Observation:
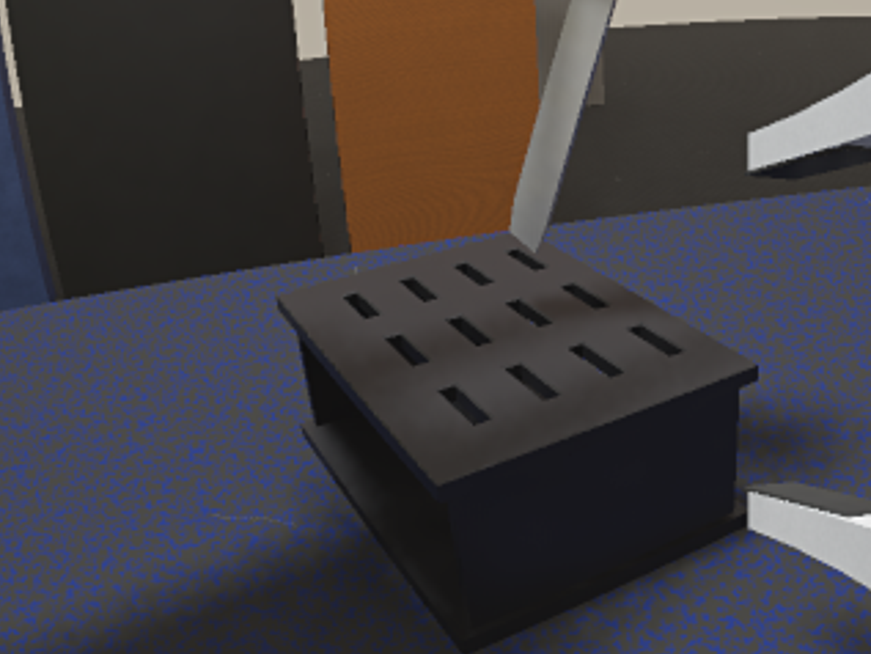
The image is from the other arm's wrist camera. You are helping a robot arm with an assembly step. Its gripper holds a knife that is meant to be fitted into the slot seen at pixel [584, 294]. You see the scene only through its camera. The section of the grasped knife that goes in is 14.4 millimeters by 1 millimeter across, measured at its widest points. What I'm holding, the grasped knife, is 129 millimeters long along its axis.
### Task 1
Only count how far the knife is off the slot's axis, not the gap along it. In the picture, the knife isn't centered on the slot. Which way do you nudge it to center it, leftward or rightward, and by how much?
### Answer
Rightward, 14.4 mm
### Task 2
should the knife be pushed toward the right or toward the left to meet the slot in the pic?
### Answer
toward the right
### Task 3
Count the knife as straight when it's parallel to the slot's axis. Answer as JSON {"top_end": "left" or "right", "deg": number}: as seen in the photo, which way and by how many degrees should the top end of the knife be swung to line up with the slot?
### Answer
{"top_end": "left", "deg": 18}
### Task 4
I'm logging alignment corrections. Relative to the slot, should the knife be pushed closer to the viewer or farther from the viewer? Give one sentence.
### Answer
It should be pushed farther from the viewer.
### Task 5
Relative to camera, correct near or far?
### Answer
Far
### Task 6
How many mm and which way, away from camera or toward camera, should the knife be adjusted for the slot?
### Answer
7.8 mm away from the camera.
